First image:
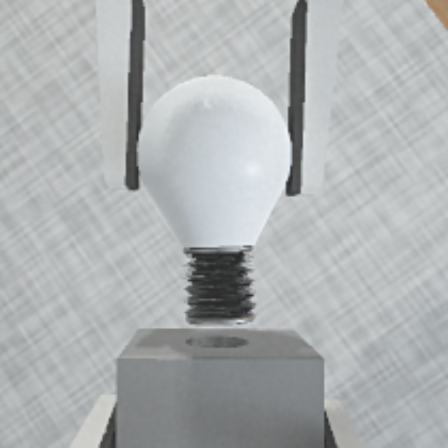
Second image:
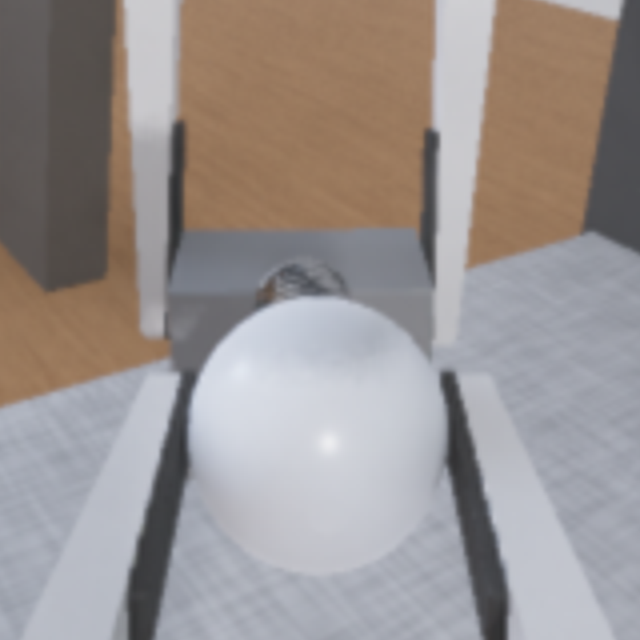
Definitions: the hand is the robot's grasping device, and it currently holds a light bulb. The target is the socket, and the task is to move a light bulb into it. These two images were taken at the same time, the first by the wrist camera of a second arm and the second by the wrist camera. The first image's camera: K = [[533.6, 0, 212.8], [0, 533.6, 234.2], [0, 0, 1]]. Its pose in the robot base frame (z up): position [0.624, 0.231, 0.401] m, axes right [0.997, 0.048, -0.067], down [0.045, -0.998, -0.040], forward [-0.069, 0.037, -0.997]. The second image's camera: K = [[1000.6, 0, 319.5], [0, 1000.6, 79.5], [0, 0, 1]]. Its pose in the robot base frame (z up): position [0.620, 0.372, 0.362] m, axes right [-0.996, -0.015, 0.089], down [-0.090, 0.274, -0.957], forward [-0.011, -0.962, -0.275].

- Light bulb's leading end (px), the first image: (220, 320)
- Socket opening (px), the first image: (217, 341)
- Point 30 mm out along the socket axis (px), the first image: (218, 230)
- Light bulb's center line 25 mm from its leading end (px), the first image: (216, 212)
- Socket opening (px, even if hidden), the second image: (303, 381)
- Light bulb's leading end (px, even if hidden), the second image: (302, 300)
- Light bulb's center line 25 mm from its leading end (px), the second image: (312, 378)
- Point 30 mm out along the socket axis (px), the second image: (305, 483)
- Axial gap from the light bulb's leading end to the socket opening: 0.89 cm
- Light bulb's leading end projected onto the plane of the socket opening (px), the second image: (301, 277)
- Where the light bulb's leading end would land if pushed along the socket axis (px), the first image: (220, 359)
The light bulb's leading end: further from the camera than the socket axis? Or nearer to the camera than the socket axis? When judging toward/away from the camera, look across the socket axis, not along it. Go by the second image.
Nearer
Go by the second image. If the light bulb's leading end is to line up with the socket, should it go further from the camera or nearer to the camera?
Further
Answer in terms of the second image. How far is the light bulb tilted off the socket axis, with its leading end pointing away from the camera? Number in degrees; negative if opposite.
0
